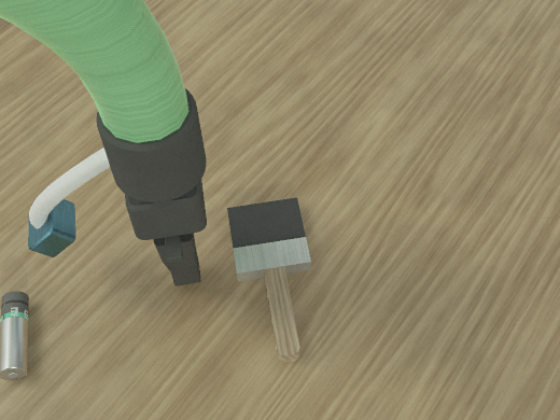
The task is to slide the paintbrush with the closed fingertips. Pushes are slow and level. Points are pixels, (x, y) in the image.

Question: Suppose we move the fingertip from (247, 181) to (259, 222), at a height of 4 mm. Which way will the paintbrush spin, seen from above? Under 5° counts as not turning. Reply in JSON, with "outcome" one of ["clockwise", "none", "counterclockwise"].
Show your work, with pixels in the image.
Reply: In the image, it goes mostly down.
The center of mass is at (272, 260).
The push's line passes through the center of mass.
Pushing down, through the center of mass, slides it with almost no turn.
Answer: {"outcome": "none"}
